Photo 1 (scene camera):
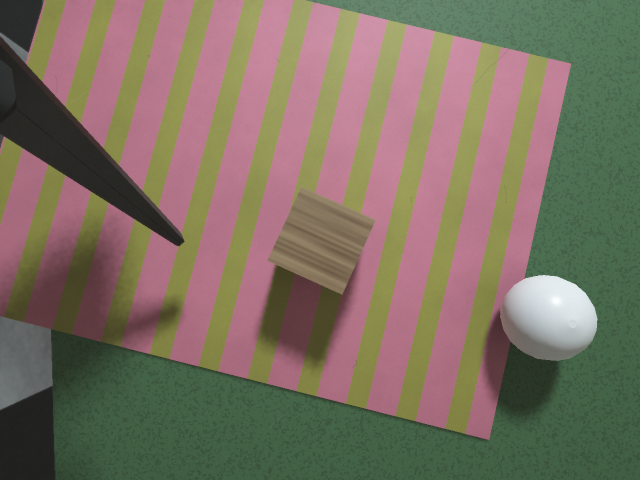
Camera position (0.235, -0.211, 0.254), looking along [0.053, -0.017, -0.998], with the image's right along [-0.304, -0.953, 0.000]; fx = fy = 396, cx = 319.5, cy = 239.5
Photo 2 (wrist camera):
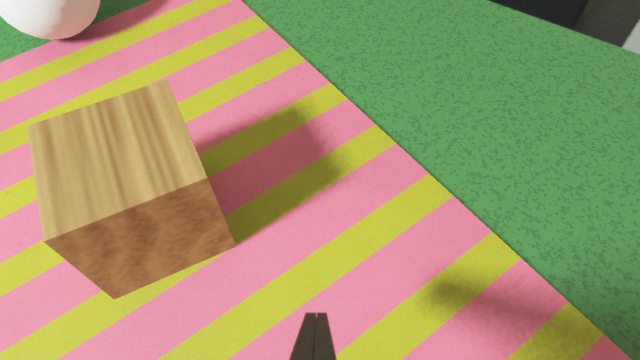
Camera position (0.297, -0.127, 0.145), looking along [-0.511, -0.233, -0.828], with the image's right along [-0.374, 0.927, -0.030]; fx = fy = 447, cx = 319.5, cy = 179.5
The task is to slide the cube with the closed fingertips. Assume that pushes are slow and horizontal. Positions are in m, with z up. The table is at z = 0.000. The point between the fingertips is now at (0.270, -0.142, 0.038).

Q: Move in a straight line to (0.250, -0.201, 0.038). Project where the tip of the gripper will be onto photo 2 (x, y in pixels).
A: (153, 187)

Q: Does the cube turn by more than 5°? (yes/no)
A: no
